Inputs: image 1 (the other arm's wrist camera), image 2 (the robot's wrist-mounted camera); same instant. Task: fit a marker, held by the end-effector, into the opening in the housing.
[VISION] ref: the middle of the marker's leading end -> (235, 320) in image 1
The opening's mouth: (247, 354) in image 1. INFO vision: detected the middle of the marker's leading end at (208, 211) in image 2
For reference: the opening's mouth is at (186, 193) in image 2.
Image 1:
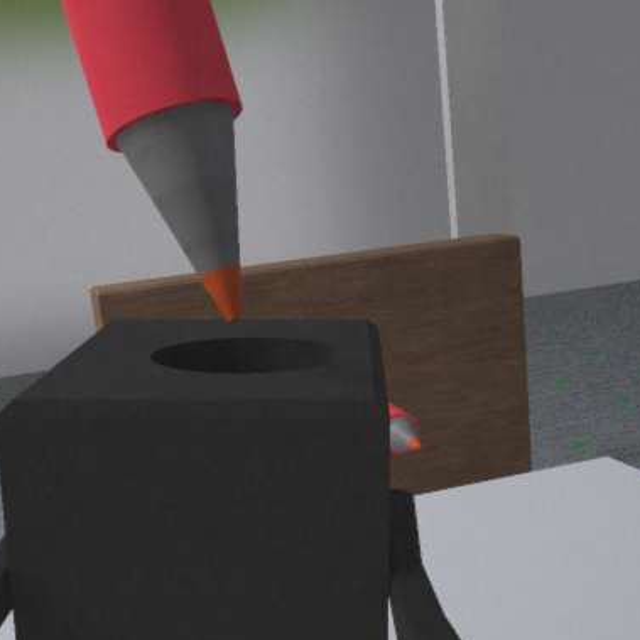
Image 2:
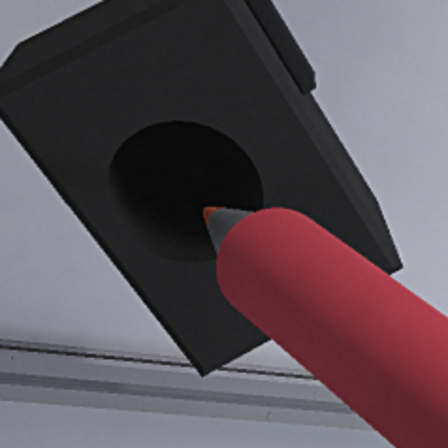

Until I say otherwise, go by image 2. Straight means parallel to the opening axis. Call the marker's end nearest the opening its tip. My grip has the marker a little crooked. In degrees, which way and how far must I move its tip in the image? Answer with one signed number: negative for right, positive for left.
-22°

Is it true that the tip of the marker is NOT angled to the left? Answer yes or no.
no
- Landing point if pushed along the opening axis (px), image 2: (208, 205)
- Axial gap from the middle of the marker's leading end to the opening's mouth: 3 mm
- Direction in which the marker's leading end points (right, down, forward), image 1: [0.29, 0.95, 0.06]

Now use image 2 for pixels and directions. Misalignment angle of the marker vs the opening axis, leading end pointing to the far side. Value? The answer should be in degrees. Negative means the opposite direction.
-1
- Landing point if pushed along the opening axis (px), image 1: (235, 349)
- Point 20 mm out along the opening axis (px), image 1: (241, 164)
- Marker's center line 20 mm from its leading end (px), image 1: (180, 145)
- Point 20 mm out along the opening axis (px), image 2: (184, 233)

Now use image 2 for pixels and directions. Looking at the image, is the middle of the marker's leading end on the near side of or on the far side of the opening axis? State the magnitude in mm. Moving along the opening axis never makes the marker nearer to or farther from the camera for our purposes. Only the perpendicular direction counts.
1 mm to the far side

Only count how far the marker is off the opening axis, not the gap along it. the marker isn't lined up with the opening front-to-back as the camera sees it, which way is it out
back, away from the camera

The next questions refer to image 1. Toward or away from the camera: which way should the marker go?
Toward the camera

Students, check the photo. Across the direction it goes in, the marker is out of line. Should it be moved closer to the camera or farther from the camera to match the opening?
Closer

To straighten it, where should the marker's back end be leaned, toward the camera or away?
It should be leaned toward the camera.

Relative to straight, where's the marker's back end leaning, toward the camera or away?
It's leaning away from the camera.
